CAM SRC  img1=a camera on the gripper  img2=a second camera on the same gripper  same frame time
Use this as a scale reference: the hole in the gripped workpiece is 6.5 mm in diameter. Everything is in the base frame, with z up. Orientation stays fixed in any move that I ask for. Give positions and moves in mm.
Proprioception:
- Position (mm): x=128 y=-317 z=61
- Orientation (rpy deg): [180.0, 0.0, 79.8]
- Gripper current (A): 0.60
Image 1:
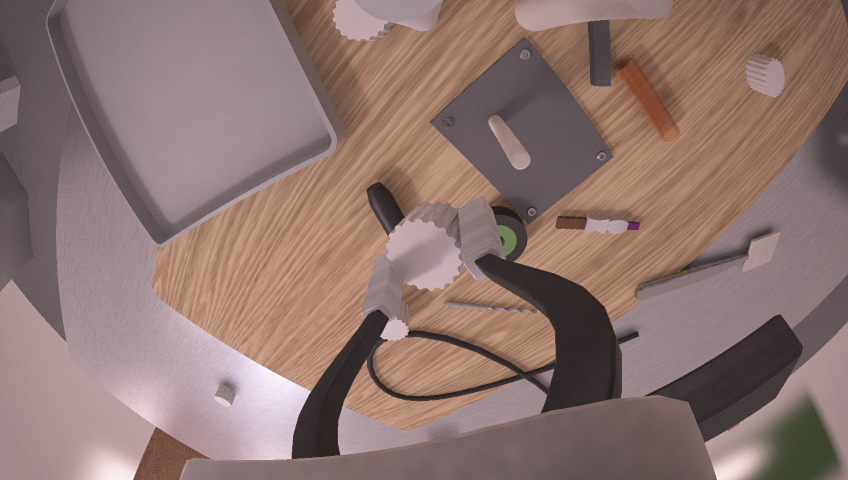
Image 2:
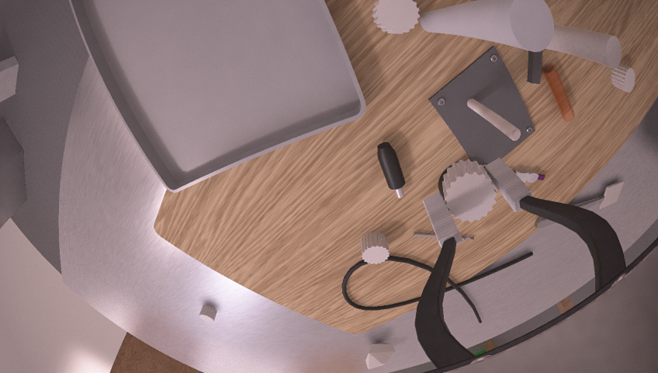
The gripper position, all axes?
x=128 y=-317 z=61
